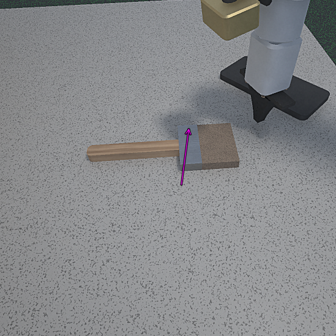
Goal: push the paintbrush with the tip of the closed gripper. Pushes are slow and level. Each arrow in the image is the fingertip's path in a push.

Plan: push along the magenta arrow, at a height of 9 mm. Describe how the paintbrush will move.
It slides, and turns counterclockwise by about 30° (seen from above).
